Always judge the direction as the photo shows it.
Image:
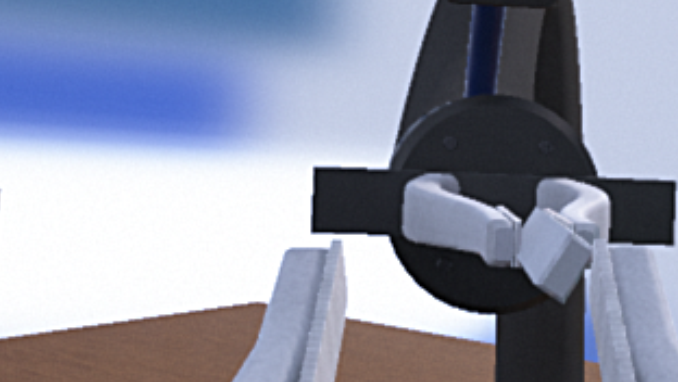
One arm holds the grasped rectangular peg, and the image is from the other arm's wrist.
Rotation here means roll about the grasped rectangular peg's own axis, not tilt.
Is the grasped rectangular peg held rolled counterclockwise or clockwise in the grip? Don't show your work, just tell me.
Clockwise
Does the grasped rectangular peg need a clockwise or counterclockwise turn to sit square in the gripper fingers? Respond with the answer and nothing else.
Counterclockwise
